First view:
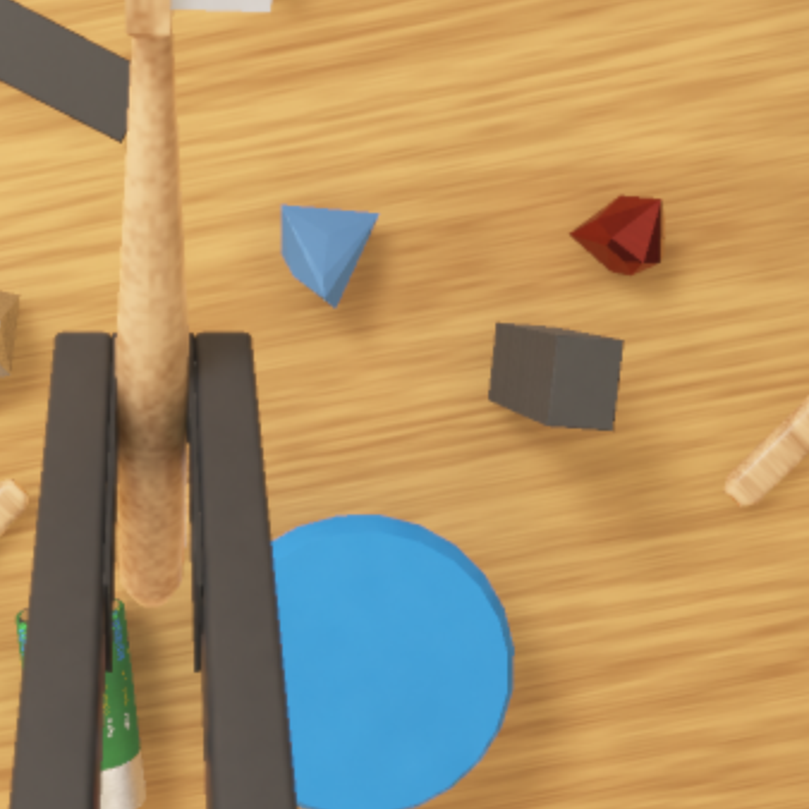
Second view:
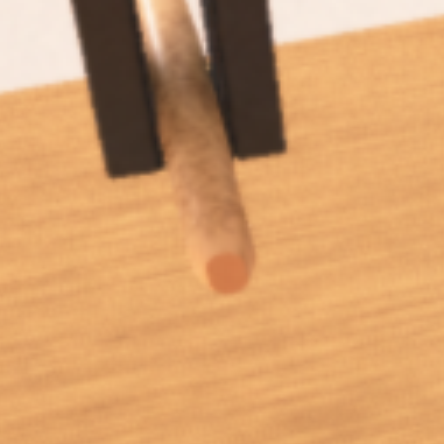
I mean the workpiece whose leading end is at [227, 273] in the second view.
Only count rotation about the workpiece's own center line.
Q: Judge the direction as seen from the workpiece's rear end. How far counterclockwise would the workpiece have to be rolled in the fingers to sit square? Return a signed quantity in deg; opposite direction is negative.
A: 5
